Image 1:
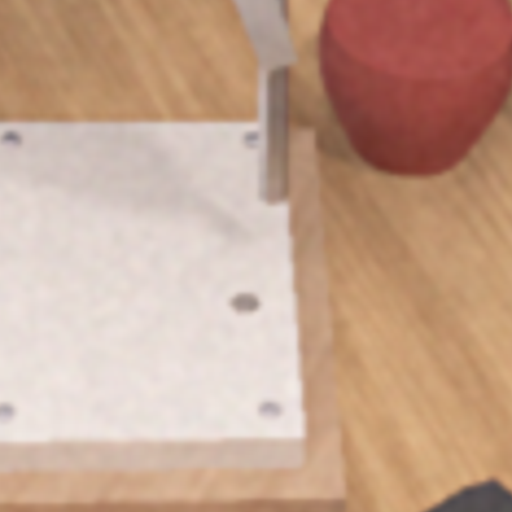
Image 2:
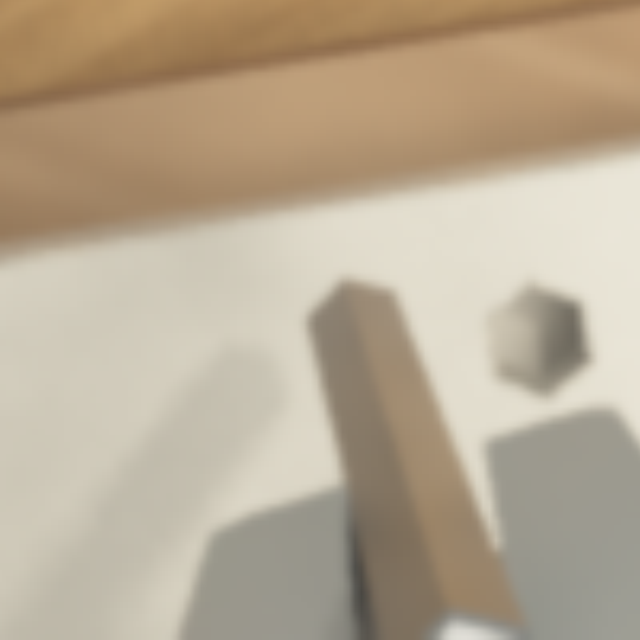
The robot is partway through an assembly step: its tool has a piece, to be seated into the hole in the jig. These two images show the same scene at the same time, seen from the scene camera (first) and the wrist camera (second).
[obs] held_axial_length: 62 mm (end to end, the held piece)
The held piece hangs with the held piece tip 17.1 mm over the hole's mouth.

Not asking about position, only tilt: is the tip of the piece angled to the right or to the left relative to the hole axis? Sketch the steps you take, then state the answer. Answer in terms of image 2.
Tip at (356, 330)
50 mm back along its center line: (440, 597)
If it were straight, that would be at (328, 547)
The difference has a component of 112.0 px to the right
At about 28.36 px/mm, that's 112.0 / 28.36 = 3.9 mm
Its back end leans asin(3.9 / 50) = 4° that way, so its tip points to the left
So: Left

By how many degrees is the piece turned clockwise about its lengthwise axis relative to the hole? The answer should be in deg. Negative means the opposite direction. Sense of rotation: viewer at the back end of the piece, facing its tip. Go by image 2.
-8

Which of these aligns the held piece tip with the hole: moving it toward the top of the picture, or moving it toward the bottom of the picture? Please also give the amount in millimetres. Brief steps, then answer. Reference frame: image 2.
Tip at (356, 330), hole at (538, 341)
Gap along the axis ≈ 17.1 mm
Pushed straight in, it lands at (363, 282)
Its miss has a component of 59.8 px toward the top of the picture
Scale that way ≈ 19.77 px/mm
Offset = 59.8 / 19.77 = 3.0 mm
So: 3.0 mm down

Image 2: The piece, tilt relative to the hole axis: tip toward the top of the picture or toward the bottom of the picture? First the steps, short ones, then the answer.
Tip at (356, 330)
50 mm back along its center line: (440, 597)
If it were straight, that would be at (328, 547)
The difference has a component of 51.9 px toward the bottom of the picture
At about 30.81 px/mm, that's 51.9 / 30.81 = 1.7 mm
Its back end leans asin(1.7 / 50) = 2° that way, so its tip points toward the top of the picture
So: Up
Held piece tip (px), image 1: (273, 196)
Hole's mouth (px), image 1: (245, 302)
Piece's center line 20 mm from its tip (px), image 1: (273, 117)
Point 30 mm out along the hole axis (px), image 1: (252, 177)
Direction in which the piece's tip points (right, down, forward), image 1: [-0.04, 0.69, 0.72]
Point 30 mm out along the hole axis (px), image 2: (558, 444)
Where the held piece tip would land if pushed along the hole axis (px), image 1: (268, 266)

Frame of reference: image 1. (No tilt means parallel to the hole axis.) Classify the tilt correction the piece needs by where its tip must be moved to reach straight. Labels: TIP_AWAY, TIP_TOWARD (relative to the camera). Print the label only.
TIP_TOWARD

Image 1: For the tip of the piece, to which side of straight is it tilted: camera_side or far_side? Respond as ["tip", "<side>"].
["tip", "far_side"]
